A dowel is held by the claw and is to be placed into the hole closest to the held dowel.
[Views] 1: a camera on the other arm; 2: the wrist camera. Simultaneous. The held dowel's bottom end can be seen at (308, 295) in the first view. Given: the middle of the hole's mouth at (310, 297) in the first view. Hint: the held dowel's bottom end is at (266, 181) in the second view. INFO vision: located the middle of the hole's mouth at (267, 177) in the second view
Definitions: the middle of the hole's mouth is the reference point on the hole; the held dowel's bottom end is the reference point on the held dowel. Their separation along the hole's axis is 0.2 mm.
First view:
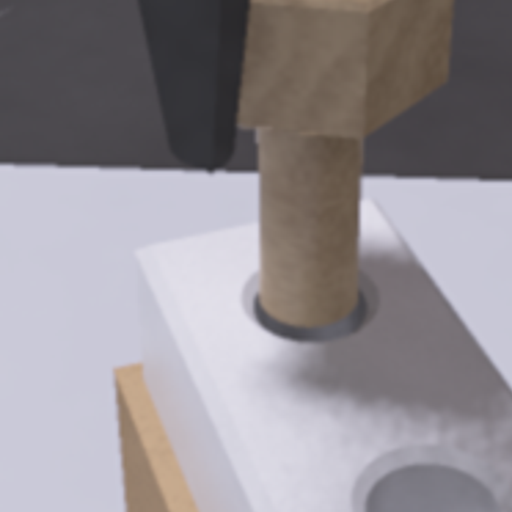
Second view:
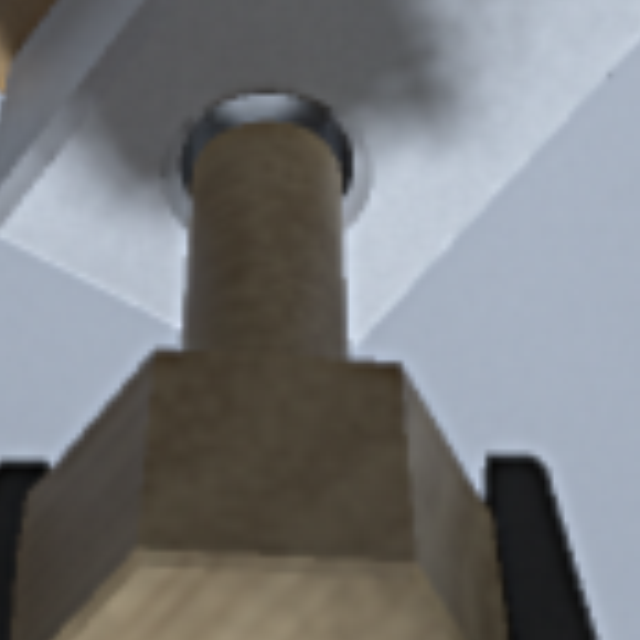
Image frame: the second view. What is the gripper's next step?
It's lined up and straight, so slide it straight in.
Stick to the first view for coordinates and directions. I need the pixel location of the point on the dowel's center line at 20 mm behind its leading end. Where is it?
(310, 140)
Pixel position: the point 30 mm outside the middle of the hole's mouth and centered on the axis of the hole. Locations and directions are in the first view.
(313, 56)
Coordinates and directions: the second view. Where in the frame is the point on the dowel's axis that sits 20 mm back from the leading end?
(263, 396)
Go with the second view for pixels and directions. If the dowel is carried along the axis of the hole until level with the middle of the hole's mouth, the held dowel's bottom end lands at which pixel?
(266, 180)
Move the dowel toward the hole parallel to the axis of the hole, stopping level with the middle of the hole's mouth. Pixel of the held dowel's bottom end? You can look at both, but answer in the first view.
(308, 296)
